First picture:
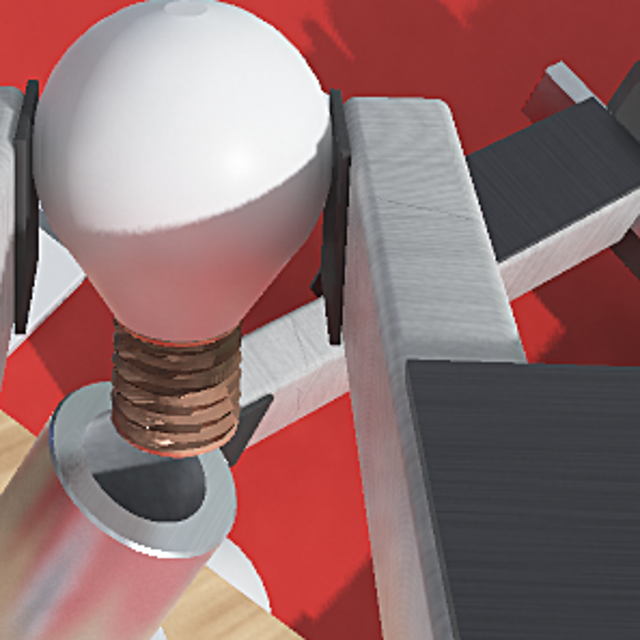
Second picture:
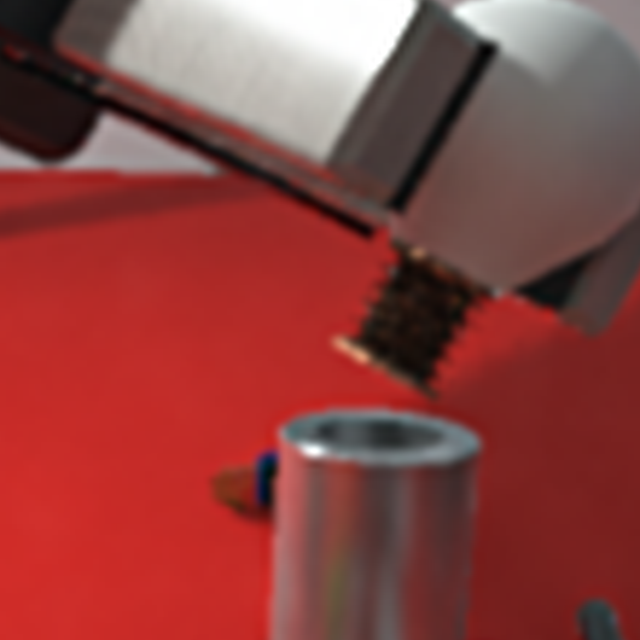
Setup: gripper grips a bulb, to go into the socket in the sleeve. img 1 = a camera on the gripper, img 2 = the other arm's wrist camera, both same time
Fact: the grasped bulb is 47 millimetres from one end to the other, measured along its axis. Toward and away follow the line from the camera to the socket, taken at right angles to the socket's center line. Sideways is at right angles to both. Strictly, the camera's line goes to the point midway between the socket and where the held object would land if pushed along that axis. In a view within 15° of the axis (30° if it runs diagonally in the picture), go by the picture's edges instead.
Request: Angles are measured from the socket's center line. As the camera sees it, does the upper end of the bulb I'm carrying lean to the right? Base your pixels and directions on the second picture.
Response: Yes
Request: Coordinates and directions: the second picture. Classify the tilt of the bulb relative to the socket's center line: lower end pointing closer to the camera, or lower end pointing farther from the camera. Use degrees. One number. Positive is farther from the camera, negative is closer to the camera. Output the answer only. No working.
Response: -11
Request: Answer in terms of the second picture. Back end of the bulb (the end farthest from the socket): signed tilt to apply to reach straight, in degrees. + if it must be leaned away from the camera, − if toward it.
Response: -11°
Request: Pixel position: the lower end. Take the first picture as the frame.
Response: (175, 421)
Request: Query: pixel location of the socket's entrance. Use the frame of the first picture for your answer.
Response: (145, 463)
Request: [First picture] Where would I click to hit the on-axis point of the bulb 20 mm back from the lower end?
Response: (179, 253)
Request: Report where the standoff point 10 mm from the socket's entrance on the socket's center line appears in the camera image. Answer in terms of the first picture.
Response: (186, 403)
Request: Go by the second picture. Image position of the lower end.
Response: (384, 373)
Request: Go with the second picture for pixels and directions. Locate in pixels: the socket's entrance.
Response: (380, 433)
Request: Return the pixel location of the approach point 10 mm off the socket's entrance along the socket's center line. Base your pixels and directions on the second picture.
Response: (386, 348)
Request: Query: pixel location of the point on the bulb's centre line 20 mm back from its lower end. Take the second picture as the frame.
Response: (471, 219)
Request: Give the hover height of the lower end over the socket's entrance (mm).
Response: 7
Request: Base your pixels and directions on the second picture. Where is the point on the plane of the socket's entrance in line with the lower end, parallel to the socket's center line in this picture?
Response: (380, 434)
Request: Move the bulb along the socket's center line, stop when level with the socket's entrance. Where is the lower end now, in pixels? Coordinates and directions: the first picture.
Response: (146, 464)
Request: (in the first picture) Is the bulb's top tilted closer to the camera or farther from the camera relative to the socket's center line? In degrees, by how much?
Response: 1 deg farther
